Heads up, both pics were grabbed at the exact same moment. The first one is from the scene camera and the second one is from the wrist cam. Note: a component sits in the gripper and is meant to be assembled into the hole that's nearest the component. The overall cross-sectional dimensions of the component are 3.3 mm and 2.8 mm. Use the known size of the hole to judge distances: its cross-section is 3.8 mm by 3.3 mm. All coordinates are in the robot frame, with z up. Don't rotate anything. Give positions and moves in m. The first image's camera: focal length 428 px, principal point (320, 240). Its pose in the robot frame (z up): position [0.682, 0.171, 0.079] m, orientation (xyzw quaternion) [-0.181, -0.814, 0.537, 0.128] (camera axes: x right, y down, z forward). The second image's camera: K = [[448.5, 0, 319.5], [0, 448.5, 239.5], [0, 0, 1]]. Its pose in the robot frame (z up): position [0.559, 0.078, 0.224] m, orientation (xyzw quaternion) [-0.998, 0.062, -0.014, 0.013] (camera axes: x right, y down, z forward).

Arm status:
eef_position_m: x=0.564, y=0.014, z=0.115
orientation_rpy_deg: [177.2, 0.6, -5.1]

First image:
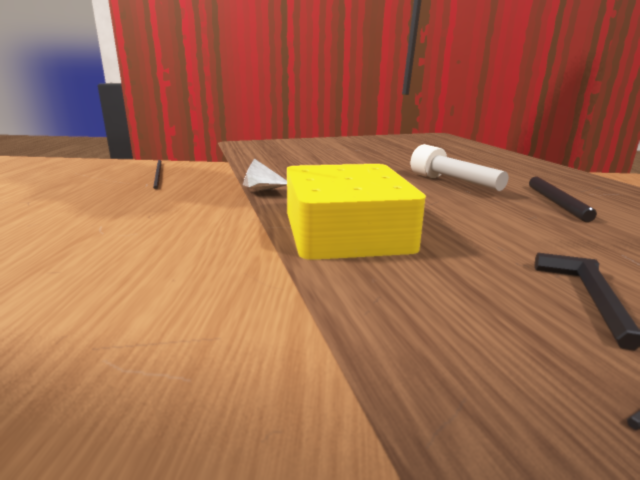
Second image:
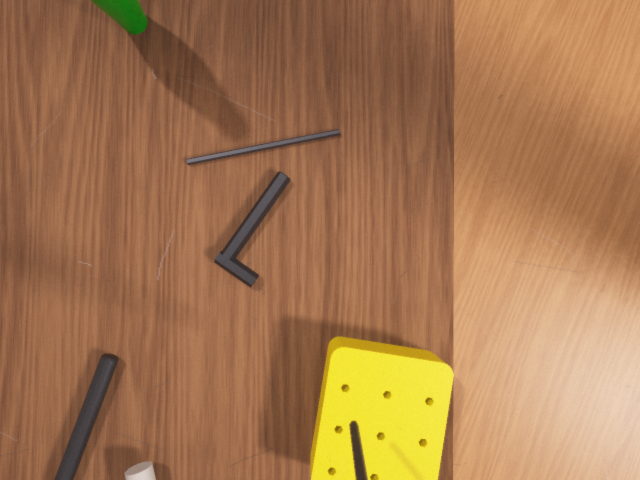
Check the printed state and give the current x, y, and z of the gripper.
x=0.564, y=0.014, z=0.115
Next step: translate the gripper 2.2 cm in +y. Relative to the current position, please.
x=0.000, y=0.022, z=0.000
